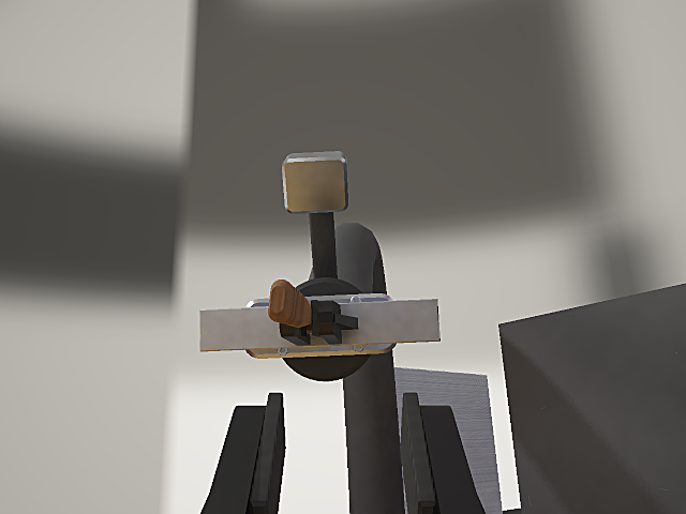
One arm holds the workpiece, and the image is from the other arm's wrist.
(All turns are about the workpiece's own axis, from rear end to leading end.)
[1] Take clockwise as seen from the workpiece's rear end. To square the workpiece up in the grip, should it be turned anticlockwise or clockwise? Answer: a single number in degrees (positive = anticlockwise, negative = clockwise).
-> -9

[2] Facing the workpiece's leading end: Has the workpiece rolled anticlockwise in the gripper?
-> no

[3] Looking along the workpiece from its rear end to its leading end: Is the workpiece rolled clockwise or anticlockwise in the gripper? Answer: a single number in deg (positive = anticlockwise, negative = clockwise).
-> 9
